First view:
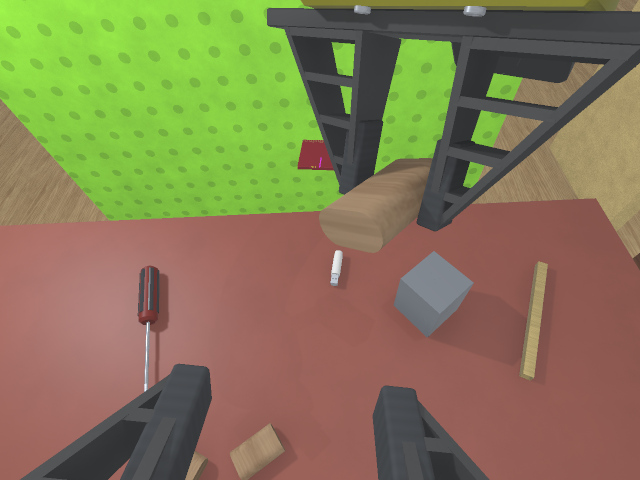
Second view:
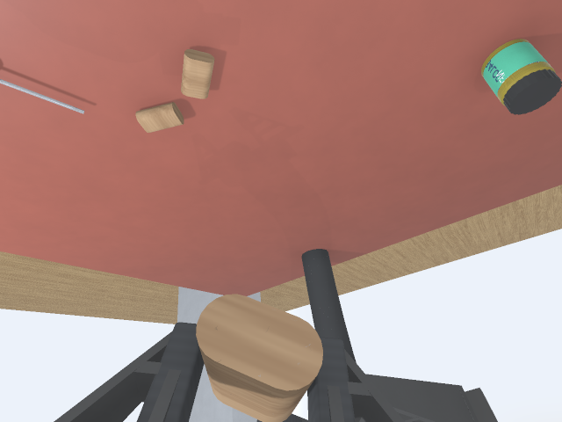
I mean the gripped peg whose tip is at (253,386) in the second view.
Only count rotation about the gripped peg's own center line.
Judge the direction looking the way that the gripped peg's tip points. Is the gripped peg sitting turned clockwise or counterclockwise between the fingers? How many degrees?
16° clockwise
